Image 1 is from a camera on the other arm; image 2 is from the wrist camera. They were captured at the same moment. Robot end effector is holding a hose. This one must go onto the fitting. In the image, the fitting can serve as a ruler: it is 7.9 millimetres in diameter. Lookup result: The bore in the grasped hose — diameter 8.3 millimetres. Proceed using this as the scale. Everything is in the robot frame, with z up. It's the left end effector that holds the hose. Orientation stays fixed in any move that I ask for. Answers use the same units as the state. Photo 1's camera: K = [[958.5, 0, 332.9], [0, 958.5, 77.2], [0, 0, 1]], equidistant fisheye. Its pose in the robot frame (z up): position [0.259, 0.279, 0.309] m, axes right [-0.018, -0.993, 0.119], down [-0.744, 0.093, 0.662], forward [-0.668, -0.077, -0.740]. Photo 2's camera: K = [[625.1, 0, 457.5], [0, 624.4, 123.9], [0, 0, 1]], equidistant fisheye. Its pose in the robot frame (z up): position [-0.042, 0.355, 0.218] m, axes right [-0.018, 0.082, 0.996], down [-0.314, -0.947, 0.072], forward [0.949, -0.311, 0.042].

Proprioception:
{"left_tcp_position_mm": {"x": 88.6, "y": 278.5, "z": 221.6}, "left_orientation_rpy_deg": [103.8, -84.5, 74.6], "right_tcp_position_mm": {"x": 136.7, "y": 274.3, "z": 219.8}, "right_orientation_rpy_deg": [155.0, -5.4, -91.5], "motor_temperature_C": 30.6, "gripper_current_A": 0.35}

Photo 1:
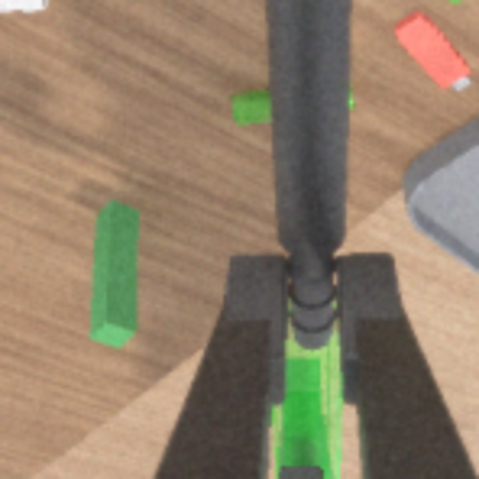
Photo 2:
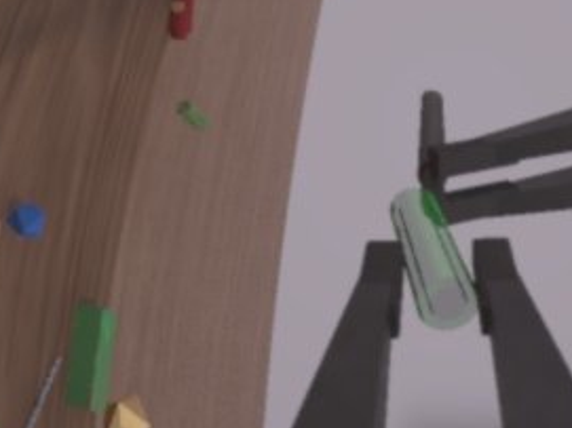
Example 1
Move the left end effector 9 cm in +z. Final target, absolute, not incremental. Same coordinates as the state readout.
{"x": 88.6, "y": 278.5, "z": 311.6}
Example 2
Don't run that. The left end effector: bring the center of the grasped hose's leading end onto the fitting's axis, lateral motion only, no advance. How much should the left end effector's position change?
{"x": 0.1, "y": -0.6, "z": 5.7}
